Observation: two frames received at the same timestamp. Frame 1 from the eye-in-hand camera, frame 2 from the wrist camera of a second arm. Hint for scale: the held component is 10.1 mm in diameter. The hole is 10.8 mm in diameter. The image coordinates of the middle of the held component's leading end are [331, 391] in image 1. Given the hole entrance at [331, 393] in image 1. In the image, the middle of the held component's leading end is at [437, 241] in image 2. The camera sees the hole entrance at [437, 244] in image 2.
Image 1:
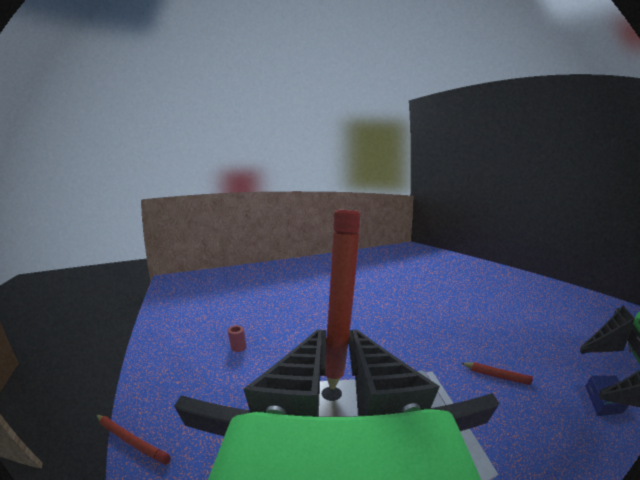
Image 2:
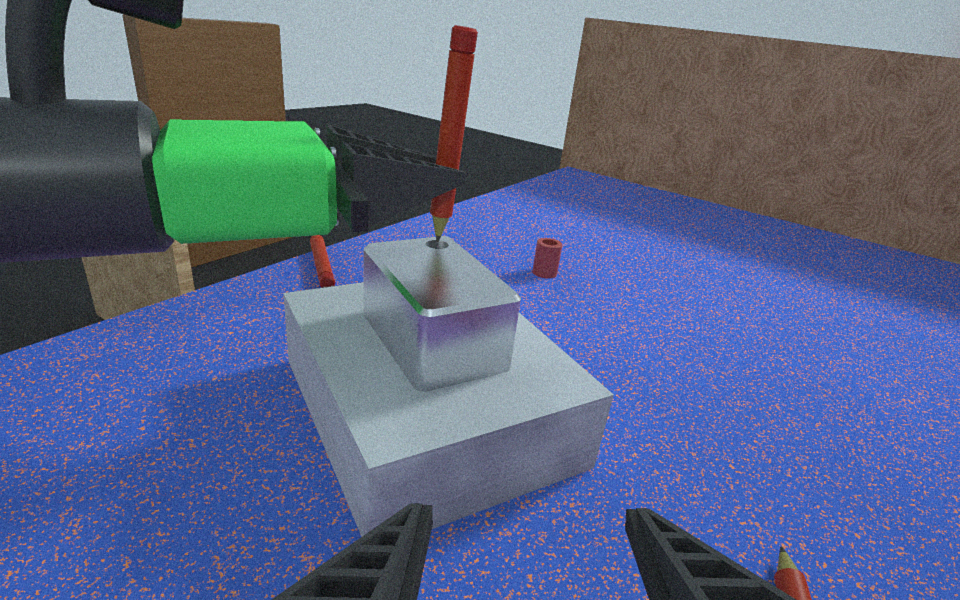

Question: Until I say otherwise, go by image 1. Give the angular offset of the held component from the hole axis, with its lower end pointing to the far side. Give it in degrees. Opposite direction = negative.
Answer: -2.7

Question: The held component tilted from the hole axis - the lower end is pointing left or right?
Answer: left

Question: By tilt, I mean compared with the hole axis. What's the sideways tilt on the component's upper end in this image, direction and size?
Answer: Right, 2.1°
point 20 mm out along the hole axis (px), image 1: [333, 365]
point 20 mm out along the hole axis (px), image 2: [439, 202]
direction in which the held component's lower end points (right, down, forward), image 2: [-0.16, 0.86, 0.48]
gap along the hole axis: 1.4 mm
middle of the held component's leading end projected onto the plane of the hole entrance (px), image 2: [437, 244]
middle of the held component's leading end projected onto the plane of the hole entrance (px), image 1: [331, 393]
